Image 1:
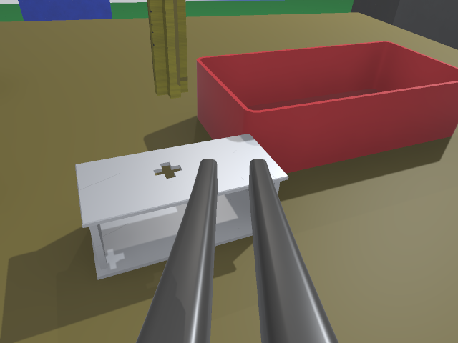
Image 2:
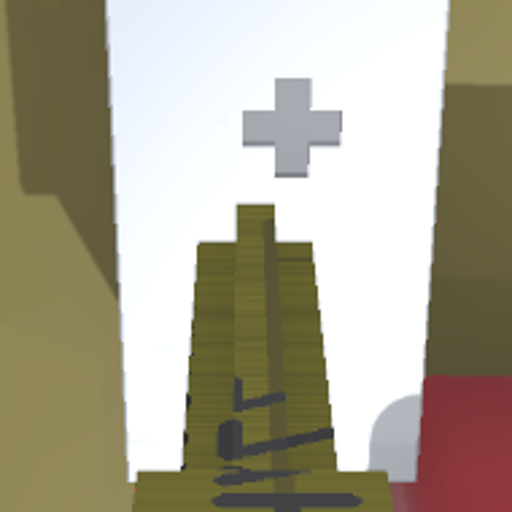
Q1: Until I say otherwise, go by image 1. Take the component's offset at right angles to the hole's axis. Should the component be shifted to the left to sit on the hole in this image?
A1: Yes

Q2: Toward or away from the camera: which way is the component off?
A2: Toward the camera
